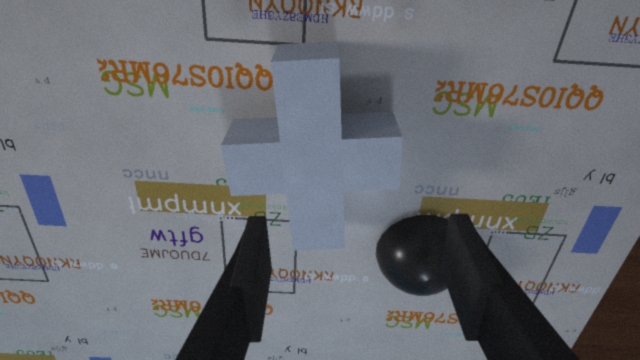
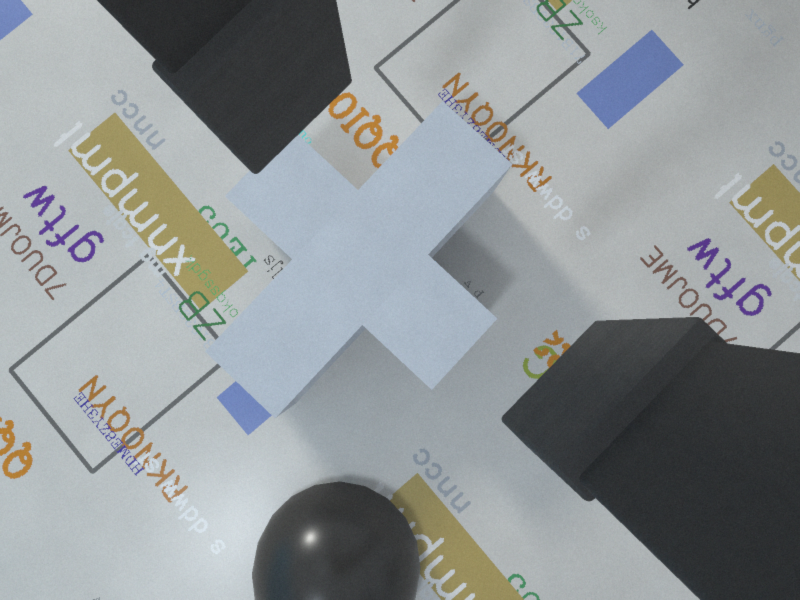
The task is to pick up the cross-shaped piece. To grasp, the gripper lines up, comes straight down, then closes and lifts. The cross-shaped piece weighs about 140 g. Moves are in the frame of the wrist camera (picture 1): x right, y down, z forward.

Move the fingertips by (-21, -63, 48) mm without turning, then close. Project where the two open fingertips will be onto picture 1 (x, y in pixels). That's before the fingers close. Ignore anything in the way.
(237, 92) and (367, 90)

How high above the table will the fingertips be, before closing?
22 mm

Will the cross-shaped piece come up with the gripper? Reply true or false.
true

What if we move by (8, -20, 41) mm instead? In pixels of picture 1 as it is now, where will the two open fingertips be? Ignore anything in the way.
(299, 184) and (434, 182)

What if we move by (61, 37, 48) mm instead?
(412, 307) and (543, 306)

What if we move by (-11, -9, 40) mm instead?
(255, 209) and (391, 207)

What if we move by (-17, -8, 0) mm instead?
(219, 220) and (394, 218)
